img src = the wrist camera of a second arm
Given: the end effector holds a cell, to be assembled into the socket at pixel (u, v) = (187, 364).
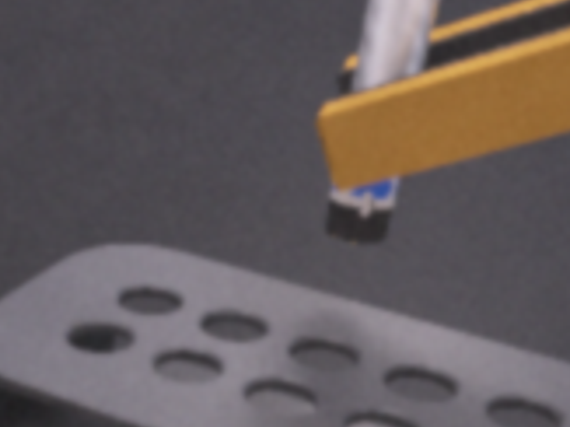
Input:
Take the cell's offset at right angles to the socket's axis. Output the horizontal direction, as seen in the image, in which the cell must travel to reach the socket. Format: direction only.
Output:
left
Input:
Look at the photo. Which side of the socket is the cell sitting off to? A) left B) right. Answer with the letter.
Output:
B
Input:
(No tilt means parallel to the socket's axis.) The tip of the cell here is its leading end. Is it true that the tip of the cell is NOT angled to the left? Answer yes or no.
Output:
no
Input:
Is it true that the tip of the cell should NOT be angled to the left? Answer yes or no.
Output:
yes
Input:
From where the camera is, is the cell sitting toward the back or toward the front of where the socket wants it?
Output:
back
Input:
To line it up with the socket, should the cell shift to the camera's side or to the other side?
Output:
the camera's side
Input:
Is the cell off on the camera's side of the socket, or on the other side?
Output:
the other side
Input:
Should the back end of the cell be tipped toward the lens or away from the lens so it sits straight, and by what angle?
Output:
Toward the lens, 8.9°
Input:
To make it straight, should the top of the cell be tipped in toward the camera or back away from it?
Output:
It should be tipped 8.9 degrees in toward the camera.
